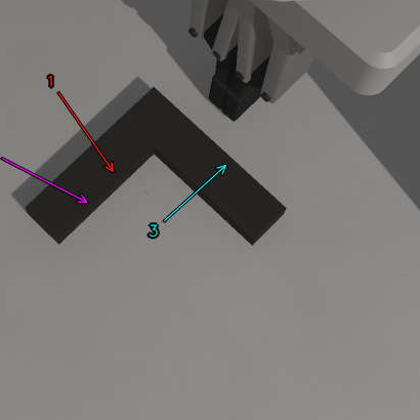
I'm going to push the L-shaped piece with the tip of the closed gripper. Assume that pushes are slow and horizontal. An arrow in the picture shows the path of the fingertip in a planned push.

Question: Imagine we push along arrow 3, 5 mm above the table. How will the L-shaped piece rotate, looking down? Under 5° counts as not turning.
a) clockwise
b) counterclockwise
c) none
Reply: b
